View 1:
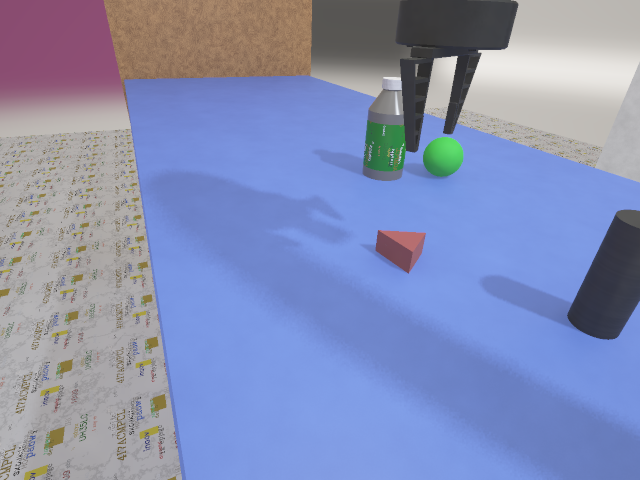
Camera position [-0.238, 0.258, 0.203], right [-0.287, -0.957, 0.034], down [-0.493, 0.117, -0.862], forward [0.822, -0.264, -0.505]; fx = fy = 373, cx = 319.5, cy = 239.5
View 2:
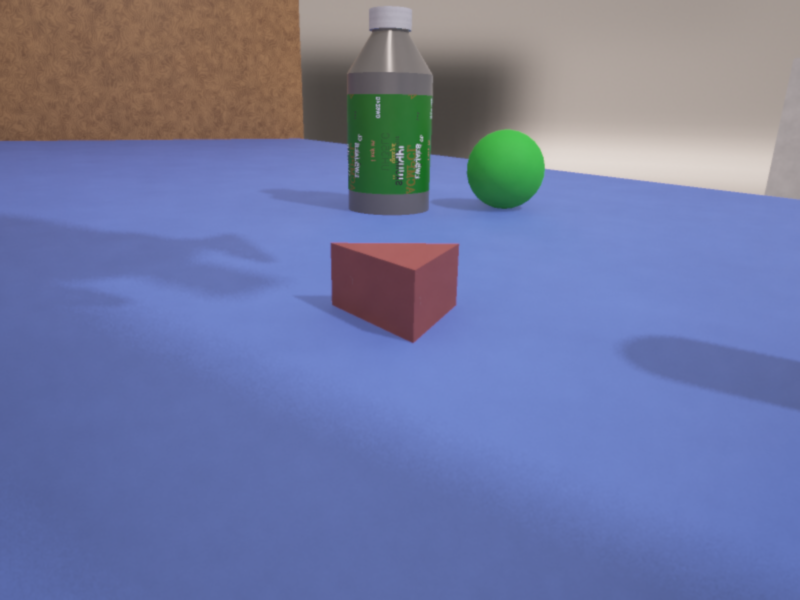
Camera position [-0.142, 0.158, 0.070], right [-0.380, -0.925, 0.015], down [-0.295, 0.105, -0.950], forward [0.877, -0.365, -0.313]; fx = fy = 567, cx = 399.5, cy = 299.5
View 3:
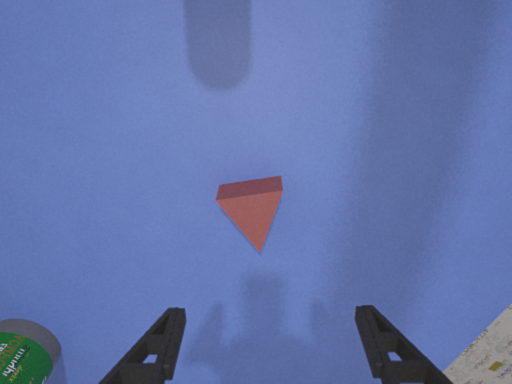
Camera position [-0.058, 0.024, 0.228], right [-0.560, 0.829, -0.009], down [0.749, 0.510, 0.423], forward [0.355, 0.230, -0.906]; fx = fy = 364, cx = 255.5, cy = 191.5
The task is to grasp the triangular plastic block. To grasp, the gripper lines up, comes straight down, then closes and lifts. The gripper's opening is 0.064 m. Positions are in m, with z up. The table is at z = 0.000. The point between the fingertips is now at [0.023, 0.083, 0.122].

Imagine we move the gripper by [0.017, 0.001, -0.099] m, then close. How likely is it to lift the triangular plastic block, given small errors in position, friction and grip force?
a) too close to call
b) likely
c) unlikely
a

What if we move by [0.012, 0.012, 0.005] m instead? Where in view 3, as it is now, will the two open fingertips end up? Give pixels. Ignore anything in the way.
[194, 355] and [359, 354]

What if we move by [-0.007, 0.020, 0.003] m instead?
[239, 330] and [410, 329]
